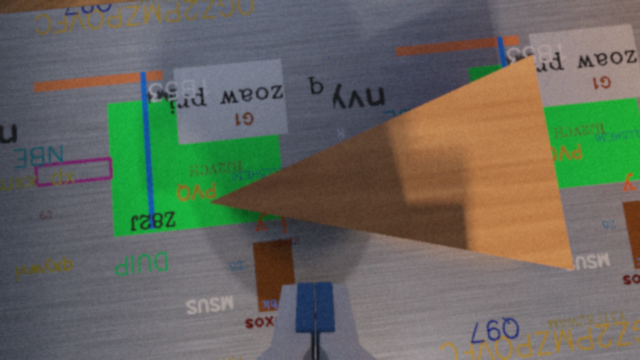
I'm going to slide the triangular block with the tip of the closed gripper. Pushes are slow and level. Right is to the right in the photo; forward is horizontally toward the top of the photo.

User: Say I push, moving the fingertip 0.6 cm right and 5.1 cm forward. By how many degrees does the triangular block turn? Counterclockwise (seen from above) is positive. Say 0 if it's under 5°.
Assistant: -28
